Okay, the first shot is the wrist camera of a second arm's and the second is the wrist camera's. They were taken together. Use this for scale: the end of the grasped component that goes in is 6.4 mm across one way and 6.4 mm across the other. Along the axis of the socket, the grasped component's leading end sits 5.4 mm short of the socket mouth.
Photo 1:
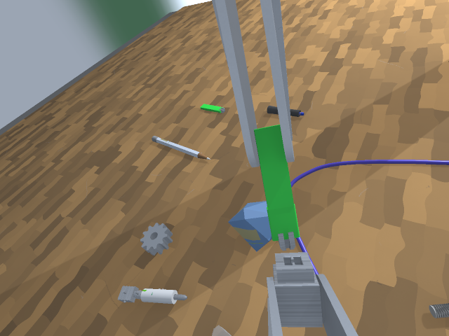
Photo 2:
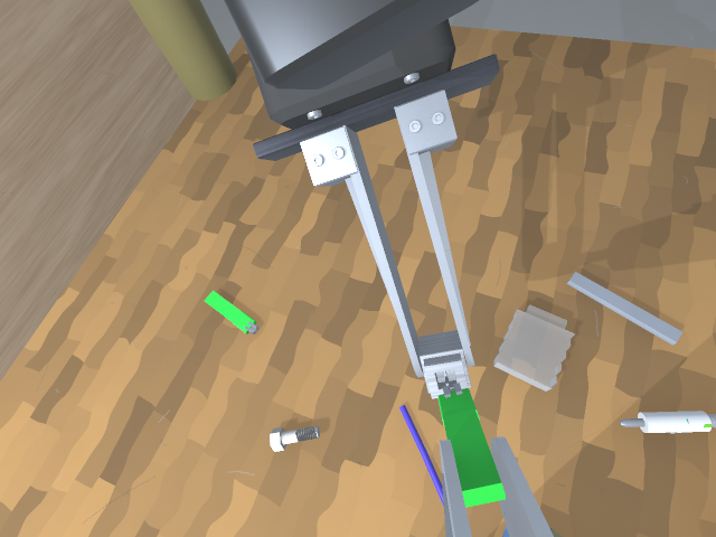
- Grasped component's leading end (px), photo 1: (287, 247)
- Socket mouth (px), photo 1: (292, 260)
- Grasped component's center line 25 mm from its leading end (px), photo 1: (278, 192)
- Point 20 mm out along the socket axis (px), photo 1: (288, 215)
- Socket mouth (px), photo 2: (446, 380)
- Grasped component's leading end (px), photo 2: (452, 390)
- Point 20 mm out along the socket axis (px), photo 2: (450, 412)
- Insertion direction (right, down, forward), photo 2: [0.14, -0.27, 0.95]
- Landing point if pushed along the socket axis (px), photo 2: (451, 382)
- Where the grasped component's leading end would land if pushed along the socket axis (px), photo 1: (288, 259)
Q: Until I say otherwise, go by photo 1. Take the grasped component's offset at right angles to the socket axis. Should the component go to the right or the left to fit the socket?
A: It should go to the right.
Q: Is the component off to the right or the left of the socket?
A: It's off to the left.
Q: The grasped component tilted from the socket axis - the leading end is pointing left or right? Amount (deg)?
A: 4 degrees right
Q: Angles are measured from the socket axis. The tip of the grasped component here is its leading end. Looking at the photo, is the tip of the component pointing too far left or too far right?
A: It's pointing too far right.
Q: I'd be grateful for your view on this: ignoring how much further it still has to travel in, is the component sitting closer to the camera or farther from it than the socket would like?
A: farther
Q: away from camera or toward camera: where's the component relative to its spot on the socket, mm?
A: away from camera, 1 mm
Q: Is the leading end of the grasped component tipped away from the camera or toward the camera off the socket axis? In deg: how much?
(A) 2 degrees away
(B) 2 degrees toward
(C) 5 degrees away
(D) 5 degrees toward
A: C
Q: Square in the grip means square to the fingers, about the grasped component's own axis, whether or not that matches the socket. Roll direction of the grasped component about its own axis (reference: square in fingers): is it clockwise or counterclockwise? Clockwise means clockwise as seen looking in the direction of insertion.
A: Counterclockwise
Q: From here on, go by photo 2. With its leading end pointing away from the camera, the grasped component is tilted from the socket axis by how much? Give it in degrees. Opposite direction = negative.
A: 5
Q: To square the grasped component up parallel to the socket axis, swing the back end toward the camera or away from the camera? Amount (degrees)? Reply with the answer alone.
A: 5 degrees away
